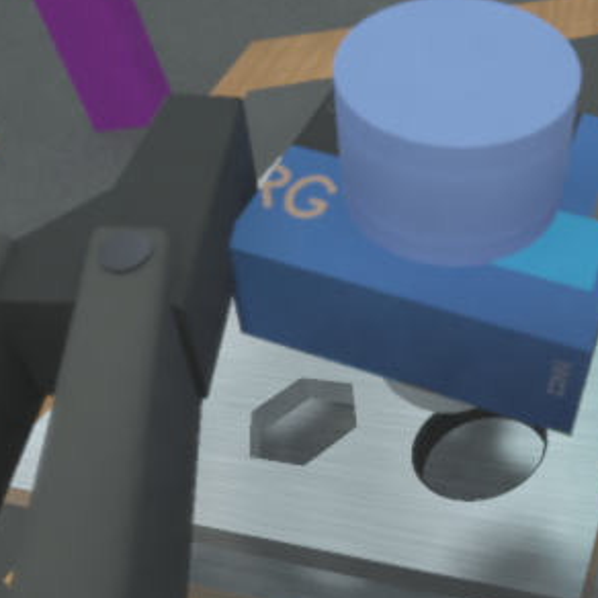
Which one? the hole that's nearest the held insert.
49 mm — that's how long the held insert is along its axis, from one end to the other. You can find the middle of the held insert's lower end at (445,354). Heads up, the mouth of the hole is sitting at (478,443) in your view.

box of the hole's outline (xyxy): [415, 395, 542, 497]
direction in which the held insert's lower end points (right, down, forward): [-0.02, 0.72, 0.70]
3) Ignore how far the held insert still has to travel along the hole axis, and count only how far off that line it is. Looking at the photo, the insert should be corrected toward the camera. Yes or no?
No
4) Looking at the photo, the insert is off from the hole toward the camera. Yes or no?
Yes
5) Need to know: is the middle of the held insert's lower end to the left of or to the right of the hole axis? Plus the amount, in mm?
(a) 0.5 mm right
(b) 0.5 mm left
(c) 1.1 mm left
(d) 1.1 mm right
c
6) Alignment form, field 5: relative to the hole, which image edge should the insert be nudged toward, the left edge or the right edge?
Right edge
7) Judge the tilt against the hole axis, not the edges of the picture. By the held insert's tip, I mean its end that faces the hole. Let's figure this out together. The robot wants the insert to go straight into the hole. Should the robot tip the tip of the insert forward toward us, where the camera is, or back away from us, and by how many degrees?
Forward toward us, 15.4 degrees.
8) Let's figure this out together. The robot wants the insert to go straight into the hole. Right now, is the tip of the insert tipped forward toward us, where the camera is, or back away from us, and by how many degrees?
Back away from us, 15.4 degrees.
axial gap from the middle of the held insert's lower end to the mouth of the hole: 23.6 mm
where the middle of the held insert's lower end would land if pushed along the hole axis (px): (478,470)
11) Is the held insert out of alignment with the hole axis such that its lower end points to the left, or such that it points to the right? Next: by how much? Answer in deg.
left, 10.5 deg
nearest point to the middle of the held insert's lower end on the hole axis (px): (447,329)
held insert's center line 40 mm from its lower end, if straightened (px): (372,95)
